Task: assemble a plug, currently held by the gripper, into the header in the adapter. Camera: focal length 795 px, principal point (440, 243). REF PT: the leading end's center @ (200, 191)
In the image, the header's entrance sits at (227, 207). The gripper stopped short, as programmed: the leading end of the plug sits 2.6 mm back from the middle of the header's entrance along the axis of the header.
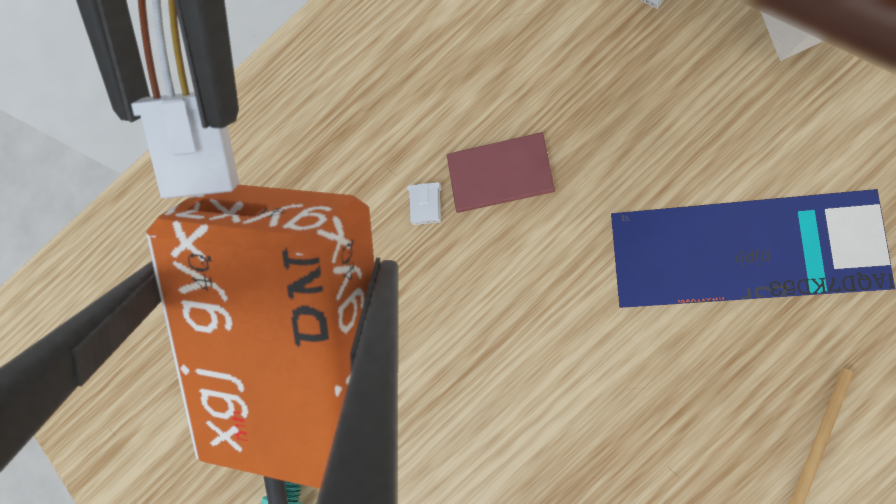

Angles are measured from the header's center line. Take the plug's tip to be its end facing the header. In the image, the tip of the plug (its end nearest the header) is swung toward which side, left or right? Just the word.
right

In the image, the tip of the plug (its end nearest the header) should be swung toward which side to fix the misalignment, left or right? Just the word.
left

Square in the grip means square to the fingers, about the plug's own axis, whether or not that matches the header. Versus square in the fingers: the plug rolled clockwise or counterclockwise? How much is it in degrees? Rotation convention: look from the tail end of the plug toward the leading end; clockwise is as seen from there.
counterclockwise, 23°

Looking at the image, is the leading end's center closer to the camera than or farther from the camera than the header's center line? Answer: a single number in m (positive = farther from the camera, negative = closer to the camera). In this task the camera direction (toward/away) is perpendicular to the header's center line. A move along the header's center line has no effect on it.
0.0029

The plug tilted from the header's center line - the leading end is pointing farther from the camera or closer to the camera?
closer

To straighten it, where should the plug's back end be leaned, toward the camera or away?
It should be leaned toward the camera.

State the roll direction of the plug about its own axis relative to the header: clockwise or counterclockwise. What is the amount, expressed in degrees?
counterclockwise, 20°

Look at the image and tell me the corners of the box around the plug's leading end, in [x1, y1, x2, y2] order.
[160, 183, 240, 199]

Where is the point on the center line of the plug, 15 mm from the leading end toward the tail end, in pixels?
(181, 107)

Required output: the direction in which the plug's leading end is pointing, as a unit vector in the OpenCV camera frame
[0.11, 0.93, 0.36]

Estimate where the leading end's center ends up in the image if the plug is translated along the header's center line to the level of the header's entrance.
(203, 205)
